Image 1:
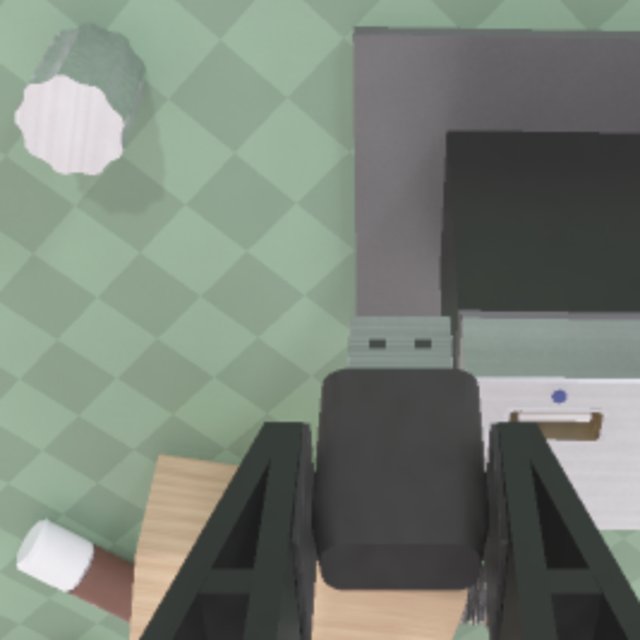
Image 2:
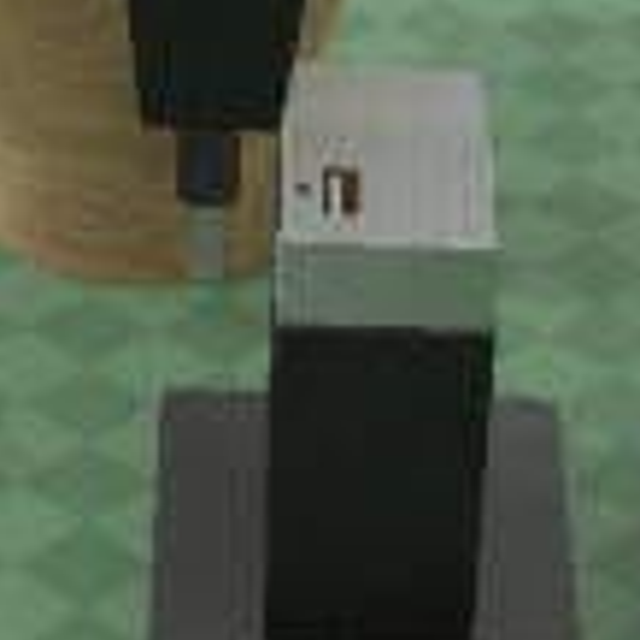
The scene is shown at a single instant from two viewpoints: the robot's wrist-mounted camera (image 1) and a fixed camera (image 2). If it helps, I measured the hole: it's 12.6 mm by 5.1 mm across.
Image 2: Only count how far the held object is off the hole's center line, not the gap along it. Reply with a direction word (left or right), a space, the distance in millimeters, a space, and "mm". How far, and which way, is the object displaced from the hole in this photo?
left 17.5 mm
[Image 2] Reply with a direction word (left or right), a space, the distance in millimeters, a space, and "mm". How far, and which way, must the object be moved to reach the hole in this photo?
right 17.5 mm
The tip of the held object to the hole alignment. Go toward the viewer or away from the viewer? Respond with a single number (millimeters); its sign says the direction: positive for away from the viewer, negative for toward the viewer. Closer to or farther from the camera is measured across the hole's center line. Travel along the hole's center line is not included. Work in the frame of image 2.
21.4
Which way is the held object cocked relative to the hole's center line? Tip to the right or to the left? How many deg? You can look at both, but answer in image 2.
0 degrees
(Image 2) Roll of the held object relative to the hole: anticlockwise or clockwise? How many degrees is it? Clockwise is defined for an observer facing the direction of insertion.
1 degree anticlockwise
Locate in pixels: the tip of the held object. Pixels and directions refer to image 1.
(400, 329)
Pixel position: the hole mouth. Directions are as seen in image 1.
(554, 426)
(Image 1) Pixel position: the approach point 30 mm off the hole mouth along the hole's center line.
(581, 599)
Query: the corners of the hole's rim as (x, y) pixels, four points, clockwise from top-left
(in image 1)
(509, 411), (604, 412), (598, 440), (506, 439)
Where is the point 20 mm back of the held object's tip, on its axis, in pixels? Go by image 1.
(400, 440)
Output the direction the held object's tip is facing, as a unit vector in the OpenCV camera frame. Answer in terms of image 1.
[0.00, -0.68, 0.73]
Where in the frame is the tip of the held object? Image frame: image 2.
(206, 253)
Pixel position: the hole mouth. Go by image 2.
(343, 192)
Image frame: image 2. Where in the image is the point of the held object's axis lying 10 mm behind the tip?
(208, 187)
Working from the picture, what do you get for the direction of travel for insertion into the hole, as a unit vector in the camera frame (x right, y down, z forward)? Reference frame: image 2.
[-0.15, 0.83, 0.54]
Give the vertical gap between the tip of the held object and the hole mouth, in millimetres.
2.8
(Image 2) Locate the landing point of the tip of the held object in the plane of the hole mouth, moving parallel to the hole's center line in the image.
(205, 271)
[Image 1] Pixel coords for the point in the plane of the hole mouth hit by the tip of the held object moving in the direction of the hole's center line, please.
(400, 316)
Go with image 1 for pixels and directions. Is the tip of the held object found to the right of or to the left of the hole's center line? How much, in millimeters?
18.6 mm left
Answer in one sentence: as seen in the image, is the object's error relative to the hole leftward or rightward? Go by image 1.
Its error is leftward.
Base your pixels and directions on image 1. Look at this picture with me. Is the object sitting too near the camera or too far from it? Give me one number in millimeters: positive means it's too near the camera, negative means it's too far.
+20.4 mm
